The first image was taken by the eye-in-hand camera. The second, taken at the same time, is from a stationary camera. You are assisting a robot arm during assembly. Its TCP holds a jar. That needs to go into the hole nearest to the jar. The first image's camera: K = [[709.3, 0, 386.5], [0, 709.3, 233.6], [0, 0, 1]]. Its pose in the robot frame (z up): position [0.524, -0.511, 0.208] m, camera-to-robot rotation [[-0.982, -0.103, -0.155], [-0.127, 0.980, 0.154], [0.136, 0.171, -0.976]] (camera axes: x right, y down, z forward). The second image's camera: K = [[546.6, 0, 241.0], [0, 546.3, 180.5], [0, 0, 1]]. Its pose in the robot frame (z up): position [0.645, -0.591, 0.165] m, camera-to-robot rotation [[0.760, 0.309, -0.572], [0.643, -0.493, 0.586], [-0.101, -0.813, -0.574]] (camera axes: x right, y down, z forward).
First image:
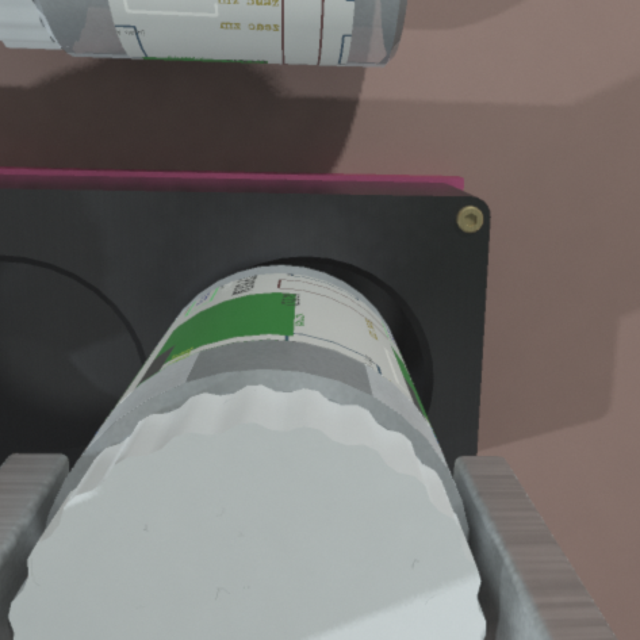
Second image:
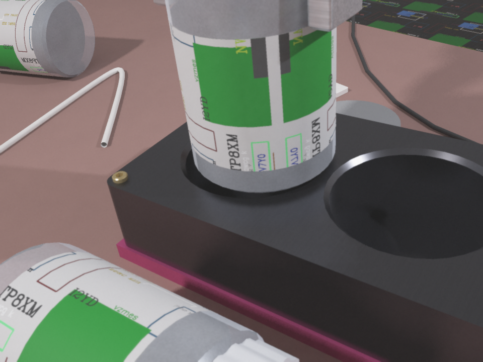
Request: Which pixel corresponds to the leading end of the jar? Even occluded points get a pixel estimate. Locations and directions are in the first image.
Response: [280, 382]

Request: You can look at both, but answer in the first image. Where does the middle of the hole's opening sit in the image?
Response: [303, 385]

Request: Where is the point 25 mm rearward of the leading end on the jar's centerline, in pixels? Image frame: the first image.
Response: [276, 425]

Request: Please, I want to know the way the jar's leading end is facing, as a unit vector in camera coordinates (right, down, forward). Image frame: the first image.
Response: [-0.11, -0.14, 0.98]

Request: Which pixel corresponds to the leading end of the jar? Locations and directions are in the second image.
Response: [264, 151]

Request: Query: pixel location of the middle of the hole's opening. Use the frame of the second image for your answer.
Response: [256, 151]

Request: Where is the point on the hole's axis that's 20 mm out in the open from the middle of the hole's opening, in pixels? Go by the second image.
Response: [251, 109]

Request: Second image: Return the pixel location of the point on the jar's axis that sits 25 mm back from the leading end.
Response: [259, 98]

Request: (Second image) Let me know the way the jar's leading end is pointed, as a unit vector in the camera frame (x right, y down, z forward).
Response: [0.10, 0.79, 0.60]

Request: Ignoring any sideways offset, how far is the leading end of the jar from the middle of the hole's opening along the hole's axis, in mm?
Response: 3 mm

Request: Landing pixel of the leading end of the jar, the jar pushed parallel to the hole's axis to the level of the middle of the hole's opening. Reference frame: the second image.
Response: [264, 157]

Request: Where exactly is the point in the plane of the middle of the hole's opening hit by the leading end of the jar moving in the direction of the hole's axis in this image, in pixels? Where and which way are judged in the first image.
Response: [281, 378]

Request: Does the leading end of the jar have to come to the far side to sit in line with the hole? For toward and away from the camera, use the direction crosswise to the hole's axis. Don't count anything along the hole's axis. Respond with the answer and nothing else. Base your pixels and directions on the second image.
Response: yes

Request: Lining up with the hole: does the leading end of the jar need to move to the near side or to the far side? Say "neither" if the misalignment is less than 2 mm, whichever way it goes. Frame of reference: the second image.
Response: far side

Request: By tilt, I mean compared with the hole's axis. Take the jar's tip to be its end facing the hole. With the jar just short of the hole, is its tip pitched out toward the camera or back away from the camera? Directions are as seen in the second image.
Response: Back away from the camera

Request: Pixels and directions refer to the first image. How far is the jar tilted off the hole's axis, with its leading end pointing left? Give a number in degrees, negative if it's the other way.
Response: -1

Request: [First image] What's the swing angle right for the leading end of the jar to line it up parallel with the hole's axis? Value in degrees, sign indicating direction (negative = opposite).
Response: -1
